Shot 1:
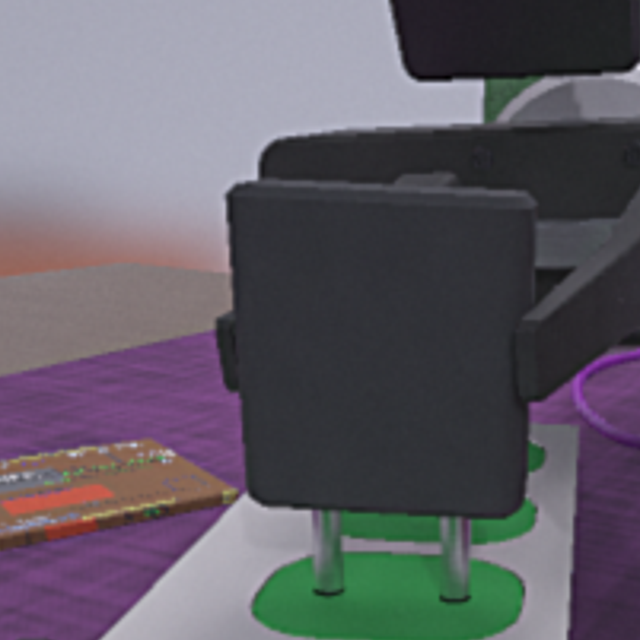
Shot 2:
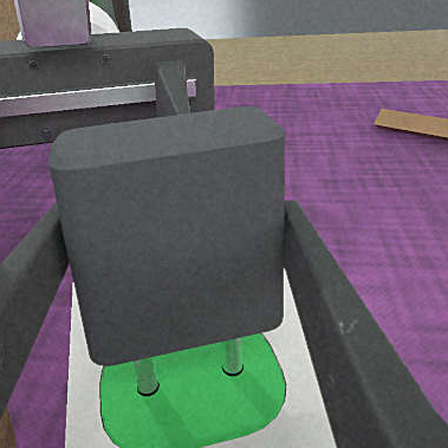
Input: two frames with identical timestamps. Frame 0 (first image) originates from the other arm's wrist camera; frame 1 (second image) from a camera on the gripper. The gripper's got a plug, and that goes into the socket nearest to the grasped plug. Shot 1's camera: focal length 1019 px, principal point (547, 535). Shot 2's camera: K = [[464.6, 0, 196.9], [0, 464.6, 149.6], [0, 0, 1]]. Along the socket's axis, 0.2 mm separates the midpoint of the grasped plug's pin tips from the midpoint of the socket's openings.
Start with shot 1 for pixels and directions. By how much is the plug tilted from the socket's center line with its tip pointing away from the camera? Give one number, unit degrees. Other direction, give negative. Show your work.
If it were straight, the plug would be seen about 65° from end-on
It's seen about 65° from end-on
Its upper end leans 65 - 65 = 0°
Answer: 0
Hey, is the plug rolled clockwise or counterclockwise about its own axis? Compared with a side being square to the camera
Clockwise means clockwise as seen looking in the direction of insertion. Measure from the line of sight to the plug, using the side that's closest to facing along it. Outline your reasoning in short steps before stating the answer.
Across its tip, its midline runs from (315, 588) to (468, 596)
Square to the camera, that would run from (313, 594) to (469, 590)
So it's rolled about 11° clockwise
Answer: clockwise
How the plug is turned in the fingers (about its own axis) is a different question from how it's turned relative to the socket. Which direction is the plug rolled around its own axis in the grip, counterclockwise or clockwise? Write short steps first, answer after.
Across its tip, its midline runs from (315, 588) to (468, 596)
Square in the fingers, that would run from (321, 581) to (465, 603)
So it's rolled about 12° counterclockwise
Answer: counterclockwise
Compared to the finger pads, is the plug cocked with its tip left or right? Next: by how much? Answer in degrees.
4° left
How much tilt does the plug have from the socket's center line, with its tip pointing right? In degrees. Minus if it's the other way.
0
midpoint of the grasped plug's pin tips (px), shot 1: (392, 592)
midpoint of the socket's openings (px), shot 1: (391, 593)
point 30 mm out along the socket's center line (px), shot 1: (388, 399)
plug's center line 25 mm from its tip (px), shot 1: (389, 432)
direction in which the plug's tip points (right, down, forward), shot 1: [-0.04, 0.93, 0.37]
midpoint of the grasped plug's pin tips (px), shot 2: (190, 376)
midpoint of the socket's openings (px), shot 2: (191, 376)
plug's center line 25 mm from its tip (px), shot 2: (181, 284)
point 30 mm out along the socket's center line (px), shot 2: (180, 265)
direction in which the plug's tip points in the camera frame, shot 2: [0.07, 0.92, 0.39]
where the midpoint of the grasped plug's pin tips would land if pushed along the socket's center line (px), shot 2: (191, 377)
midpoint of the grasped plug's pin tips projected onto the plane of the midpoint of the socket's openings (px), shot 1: (392, 593)
